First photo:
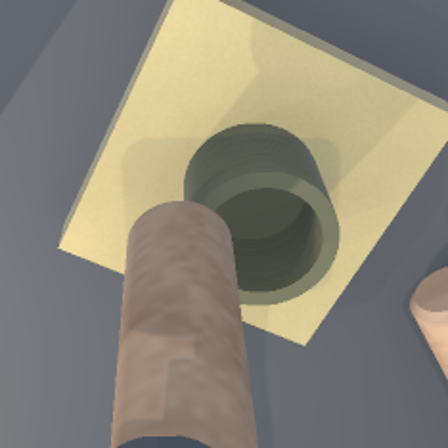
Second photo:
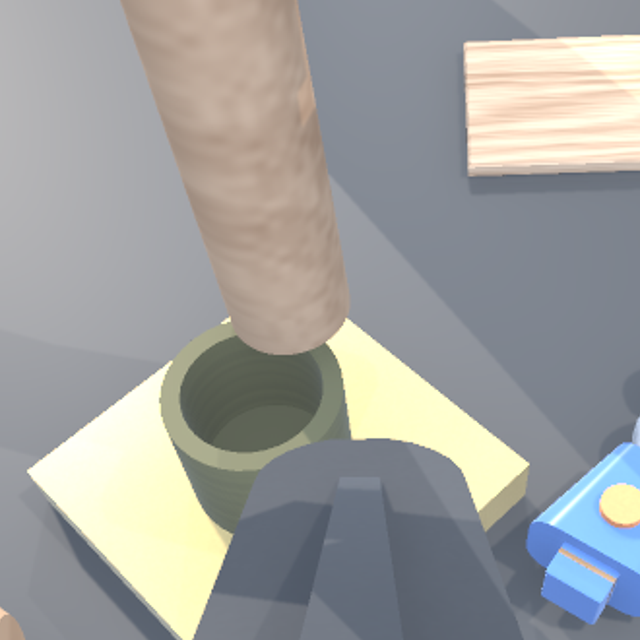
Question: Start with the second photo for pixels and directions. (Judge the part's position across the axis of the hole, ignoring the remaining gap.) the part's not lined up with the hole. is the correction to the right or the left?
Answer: to the left

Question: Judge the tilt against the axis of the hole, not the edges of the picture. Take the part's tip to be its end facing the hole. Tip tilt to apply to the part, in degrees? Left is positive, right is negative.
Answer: +2°

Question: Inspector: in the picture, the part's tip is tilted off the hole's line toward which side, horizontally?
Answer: Right

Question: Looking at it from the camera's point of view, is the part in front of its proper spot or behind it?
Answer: behind
